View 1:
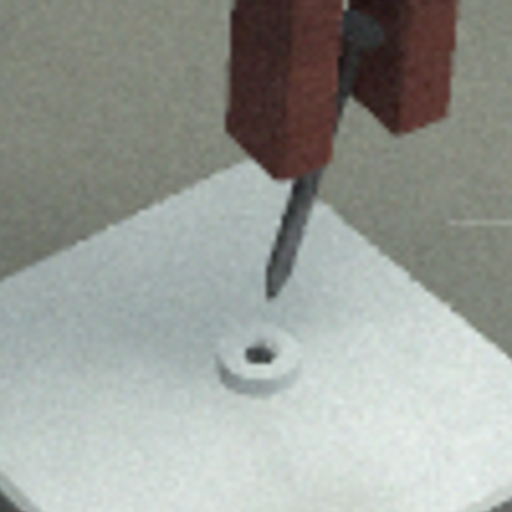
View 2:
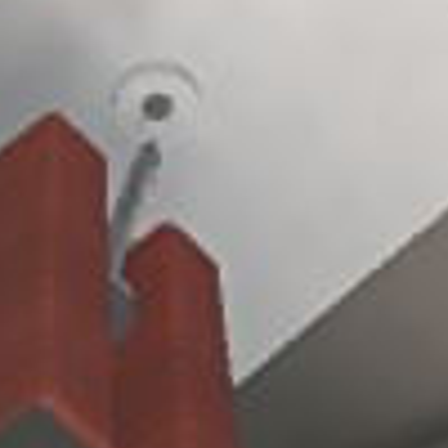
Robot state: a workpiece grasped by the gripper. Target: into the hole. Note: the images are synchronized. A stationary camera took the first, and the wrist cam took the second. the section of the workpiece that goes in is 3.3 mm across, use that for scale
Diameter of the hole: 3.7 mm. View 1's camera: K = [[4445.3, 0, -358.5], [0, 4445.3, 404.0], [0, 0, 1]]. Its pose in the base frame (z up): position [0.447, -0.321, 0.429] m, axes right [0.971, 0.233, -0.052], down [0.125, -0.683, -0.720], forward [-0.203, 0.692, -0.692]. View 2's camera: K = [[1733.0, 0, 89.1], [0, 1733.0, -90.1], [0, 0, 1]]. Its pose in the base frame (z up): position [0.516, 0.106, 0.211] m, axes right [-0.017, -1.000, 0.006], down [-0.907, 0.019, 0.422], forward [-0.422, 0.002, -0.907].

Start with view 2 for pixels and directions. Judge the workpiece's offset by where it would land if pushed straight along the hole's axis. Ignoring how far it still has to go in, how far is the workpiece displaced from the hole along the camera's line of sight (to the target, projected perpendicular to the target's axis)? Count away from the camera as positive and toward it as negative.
-0.9 mm
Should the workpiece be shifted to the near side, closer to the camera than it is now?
No
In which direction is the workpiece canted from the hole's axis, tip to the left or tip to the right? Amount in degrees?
right, 9 degrees
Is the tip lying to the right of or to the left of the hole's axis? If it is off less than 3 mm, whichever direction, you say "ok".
ok
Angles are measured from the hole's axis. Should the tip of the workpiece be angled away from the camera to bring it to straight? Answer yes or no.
no
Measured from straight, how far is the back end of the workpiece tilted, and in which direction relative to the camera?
11°, toward the camera
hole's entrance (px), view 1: (258, 351)
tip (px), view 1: (269, 301)
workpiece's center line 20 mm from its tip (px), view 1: (309, 173)
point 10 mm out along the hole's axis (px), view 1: (262, 293)
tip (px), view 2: (153, 141)
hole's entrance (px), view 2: (157, 110)
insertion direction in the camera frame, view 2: [-0.01, -0.42, 0.91]
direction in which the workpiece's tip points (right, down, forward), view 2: [0.16, -0.24, 0.96]
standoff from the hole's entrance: 0.81 cm
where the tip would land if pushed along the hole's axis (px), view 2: (150, 104)
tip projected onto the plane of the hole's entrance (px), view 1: (266, 347)
